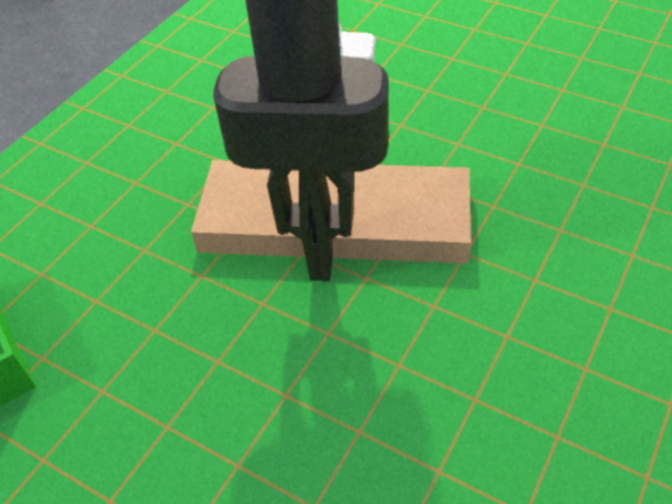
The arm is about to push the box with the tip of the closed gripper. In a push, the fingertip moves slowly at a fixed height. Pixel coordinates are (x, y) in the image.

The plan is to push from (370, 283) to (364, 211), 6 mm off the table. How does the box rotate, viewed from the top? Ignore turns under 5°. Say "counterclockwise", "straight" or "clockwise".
counterclockwise
